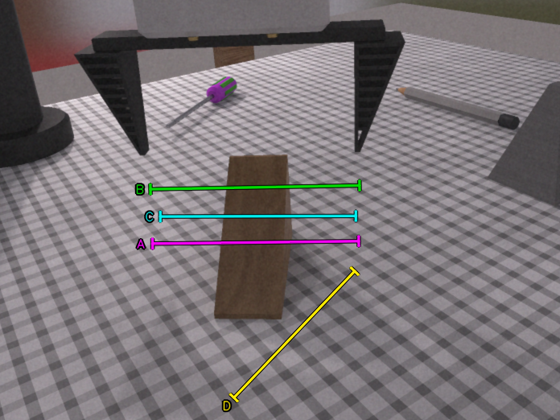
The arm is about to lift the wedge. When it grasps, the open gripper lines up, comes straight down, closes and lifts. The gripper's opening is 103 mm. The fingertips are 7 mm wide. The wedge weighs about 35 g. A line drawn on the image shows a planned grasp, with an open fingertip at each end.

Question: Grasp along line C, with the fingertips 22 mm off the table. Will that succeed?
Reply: Yes
